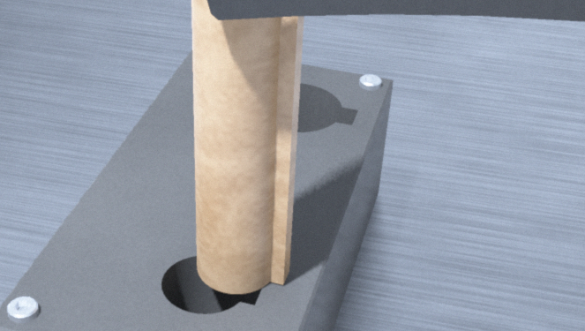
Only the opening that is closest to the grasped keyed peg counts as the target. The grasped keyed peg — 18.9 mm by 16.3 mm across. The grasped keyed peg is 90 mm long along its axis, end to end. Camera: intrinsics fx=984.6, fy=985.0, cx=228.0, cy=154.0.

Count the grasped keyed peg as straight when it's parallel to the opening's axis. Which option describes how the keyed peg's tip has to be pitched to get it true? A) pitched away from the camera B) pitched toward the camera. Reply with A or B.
B
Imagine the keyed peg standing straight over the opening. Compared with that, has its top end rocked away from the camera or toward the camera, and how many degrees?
Toward the camera, 2.9 degrees.
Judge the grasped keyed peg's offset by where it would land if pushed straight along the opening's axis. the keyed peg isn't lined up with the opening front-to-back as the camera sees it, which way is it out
back, away from the camera
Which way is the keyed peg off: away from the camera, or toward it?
away
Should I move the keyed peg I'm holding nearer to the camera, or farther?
I should move it nearer.
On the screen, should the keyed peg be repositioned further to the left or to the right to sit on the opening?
It should be repositioned further to the left.
